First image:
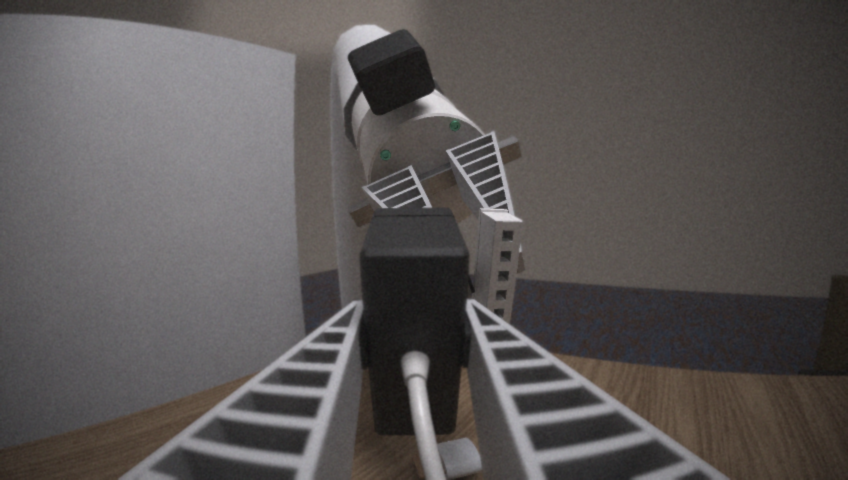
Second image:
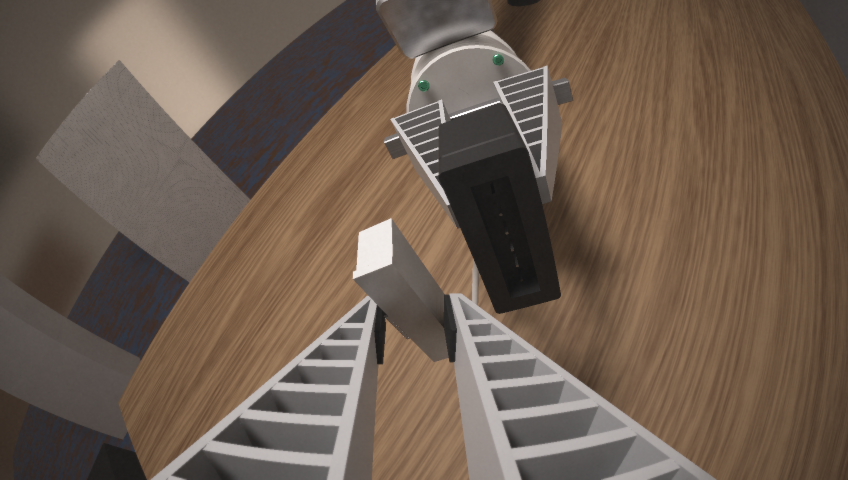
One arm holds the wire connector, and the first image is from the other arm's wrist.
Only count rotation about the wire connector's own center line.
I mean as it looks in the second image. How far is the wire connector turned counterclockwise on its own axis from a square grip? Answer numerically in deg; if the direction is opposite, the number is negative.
25
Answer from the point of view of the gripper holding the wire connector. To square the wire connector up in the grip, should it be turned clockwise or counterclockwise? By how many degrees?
Clockwise, 25°
